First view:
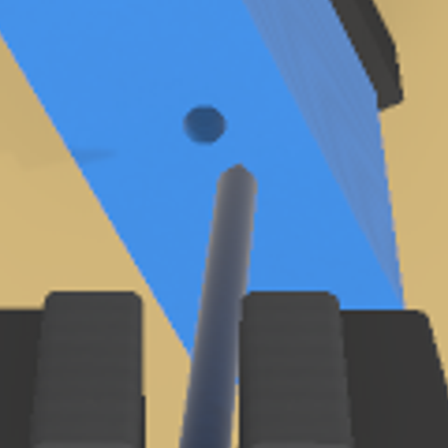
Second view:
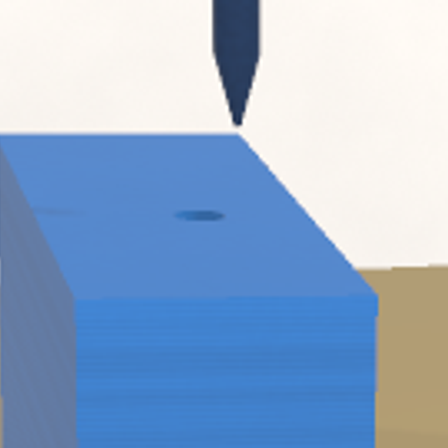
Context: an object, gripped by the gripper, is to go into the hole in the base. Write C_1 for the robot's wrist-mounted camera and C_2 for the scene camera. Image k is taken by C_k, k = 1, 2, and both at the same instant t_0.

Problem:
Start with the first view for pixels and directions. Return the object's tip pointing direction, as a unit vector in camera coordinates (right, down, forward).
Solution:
[0.02, -0.44, 0.90]

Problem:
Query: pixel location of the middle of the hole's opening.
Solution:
[204, 125]

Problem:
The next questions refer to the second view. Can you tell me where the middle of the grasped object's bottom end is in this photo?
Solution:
[237, 126]

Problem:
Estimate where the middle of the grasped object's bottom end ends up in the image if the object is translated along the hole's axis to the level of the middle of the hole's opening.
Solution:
[237, 220]

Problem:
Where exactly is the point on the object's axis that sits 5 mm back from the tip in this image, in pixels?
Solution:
[236, 50]

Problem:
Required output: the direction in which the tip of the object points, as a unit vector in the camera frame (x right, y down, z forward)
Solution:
[-0.02, 0.97, 0.23]

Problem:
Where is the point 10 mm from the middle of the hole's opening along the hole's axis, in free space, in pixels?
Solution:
[199, 69]

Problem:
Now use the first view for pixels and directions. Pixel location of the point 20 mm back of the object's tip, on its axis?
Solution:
[228, 258]

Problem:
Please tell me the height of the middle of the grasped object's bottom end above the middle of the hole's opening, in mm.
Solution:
6 mm

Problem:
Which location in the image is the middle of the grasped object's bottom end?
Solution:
[239, 165]

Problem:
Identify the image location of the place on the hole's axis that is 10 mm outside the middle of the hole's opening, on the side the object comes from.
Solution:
[204, 182]

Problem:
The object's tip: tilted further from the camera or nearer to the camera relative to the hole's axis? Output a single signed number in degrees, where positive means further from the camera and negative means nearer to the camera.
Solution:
8.3

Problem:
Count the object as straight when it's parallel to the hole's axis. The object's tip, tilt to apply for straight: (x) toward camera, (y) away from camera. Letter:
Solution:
x

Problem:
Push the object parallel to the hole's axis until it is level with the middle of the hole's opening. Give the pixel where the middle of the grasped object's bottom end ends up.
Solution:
[238, 129]

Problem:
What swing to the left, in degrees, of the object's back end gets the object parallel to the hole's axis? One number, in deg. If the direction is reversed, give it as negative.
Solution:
-3.1

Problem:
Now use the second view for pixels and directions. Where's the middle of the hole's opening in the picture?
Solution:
[199, 215]

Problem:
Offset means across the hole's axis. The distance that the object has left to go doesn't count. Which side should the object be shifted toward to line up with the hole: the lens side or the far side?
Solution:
the far side

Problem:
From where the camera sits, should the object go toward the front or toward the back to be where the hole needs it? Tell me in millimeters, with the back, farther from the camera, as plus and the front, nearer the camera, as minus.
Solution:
+1 mm
